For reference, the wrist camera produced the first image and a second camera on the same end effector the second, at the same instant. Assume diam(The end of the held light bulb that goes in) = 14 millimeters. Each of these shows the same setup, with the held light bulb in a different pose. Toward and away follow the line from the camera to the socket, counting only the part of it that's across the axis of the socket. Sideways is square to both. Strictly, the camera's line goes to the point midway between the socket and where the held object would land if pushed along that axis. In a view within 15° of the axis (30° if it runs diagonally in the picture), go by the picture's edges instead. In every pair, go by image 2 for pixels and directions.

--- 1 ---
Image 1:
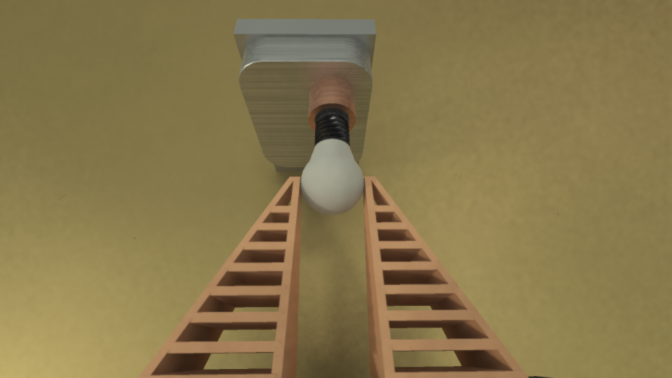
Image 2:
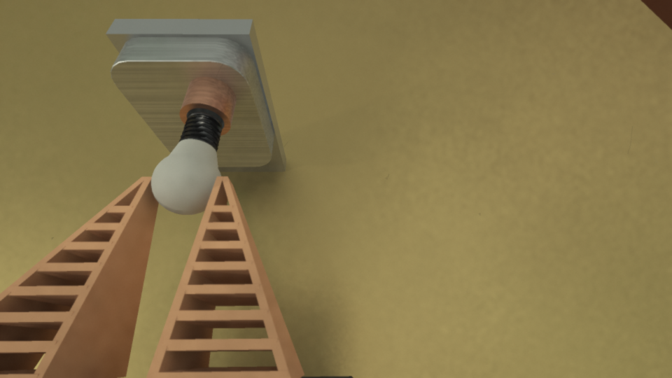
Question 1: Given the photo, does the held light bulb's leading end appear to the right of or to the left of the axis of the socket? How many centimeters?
0.00 cm
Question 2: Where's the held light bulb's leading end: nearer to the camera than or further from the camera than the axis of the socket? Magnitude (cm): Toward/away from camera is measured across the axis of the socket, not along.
0.00 cm
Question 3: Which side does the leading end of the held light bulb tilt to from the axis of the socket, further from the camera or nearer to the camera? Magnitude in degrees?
0°
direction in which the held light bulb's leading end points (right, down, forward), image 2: [-0.01, -0.87, 0.49]
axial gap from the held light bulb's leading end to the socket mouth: 0.12 cm

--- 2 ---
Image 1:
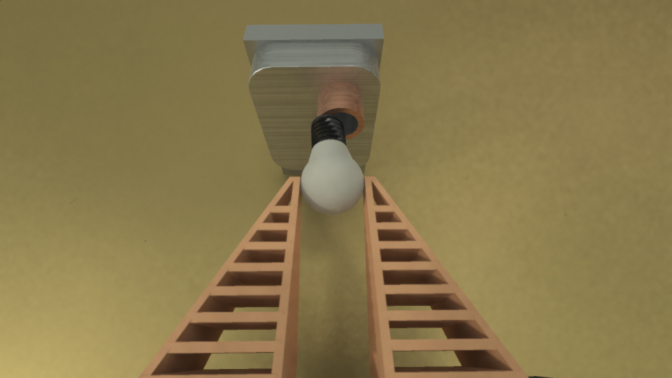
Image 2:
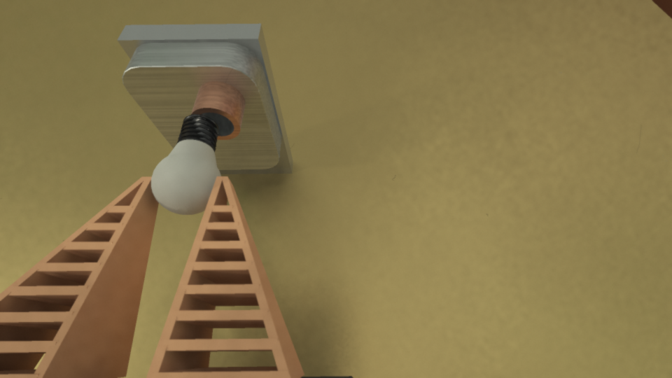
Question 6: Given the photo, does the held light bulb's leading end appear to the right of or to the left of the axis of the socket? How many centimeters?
0.51 cm left
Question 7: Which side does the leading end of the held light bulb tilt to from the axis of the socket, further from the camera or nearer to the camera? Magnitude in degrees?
4° further
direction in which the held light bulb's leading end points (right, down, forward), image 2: [-0.08, -0.84, 0.53]
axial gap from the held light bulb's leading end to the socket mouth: 0.07 cm

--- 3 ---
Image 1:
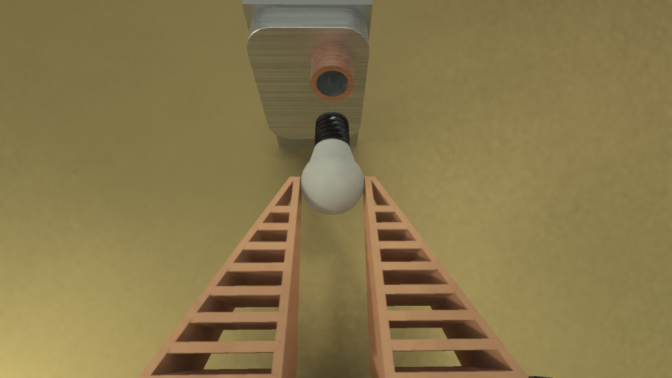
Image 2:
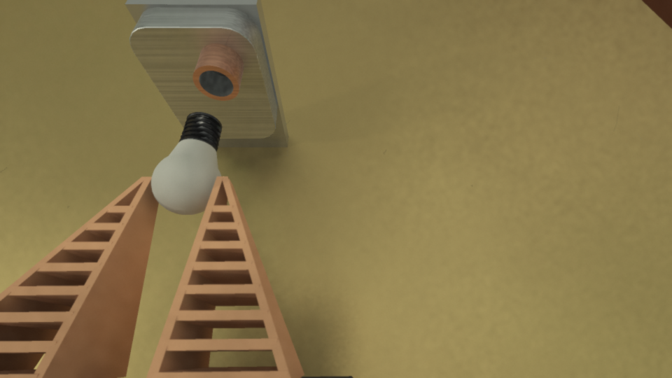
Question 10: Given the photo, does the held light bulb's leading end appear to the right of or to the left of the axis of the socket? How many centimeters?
0.02 cm left
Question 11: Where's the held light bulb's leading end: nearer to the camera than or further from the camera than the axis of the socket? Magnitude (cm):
0.01 cm nearer
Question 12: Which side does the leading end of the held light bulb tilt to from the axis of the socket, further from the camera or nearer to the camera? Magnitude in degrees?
0°
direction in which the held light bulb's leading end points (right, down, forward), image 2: [-0.01, -0.87, 0.49]
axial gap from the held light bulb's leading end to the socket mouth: 2.32 cm

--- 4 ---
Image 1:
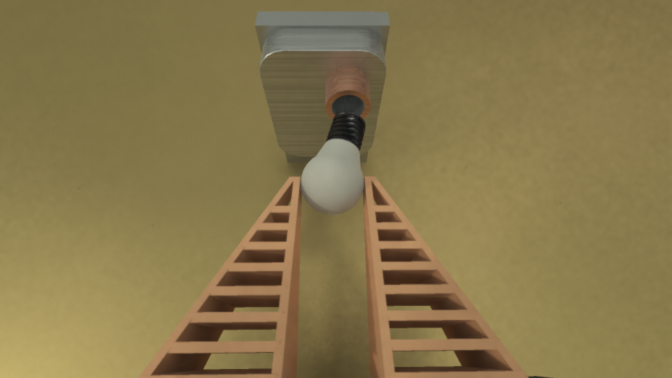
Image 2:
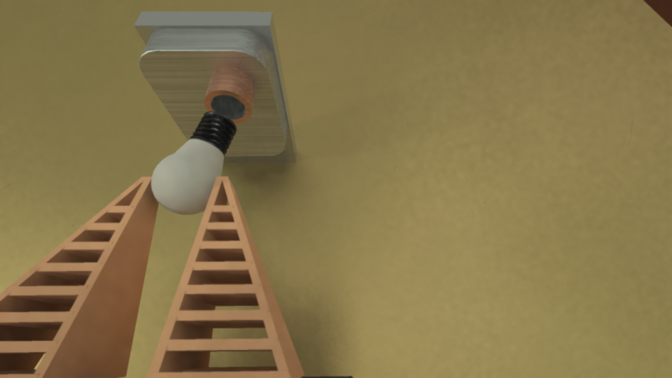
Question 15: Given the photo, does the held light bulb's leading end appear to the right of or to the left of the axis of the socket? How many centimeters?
0.15 cm left
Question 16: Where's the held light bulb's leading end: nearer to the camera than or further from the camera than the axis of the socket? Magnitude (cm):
0.32 cm nearer
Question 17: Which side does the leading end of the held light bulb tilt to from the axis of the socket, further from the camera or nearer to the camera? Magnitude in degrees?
9° nearer
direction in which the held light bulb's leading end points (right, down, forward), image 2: [0.24, -0.87, 0.44]
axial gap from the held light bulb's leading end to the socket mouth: 1.17 cm

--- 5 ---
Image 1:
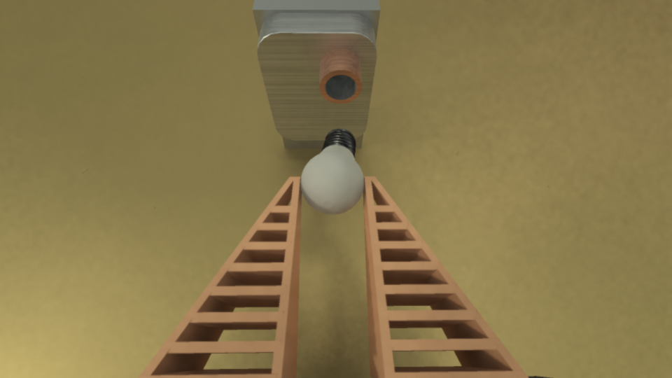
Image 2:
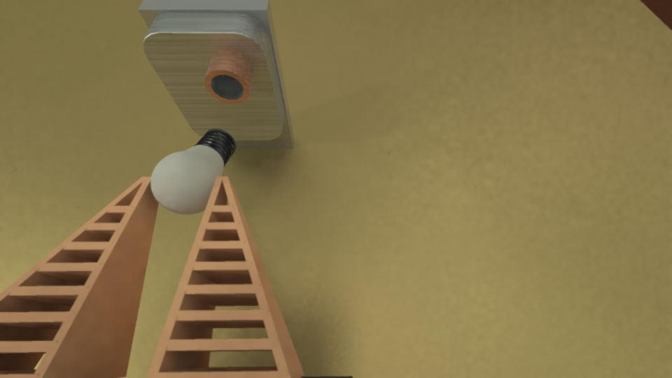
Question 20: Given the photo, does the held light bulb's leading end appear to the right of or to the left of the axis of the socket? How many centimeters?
0.26 cm right
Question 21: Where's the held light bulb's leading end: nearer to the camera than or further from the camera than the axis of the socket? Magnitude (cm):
0.62 cm further
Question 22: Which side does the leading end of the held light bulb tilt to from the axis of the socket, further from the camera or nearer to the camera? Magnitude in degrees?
15° further
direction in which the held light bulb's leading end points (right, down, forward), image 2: [0.11, -0.64, 0.76]
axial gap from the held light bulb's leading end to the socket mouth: 2.62 cm
